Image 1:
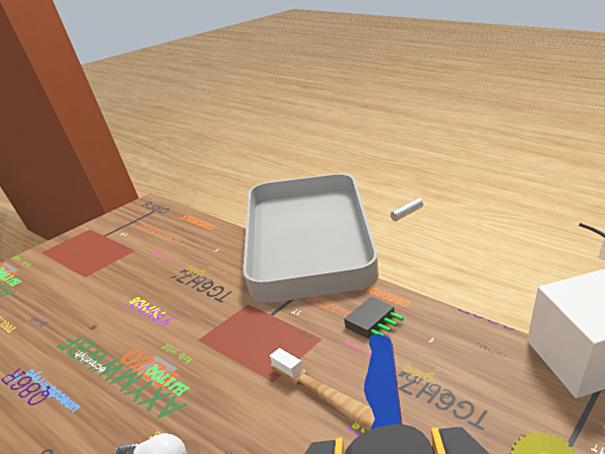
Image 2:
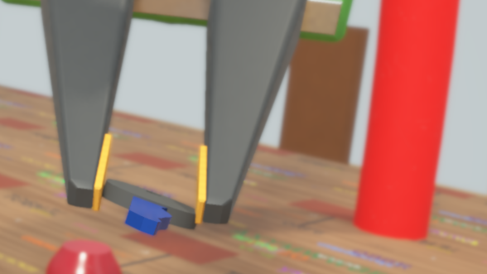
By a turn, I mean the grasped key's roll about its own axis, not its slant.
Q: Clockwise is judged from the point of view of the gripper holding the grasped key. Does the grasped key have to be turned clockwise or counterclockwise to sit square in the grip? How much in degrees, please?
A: clockwise, 13°
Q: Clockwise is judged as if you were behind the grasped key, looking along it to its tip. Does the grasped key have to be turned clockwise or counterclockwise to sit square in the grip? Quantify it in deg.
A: clockwise, 13°
